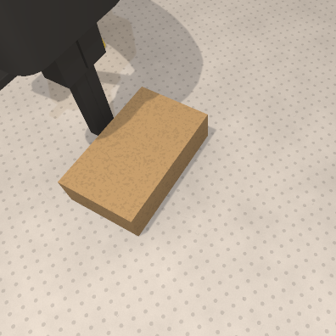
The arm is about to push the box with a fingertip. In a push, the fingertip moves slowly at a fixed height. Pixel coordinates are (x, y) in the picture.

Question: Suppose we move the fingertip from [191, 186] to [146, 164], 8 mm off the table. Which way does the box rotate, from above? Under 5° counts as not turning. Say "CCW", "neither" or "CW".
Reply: neither
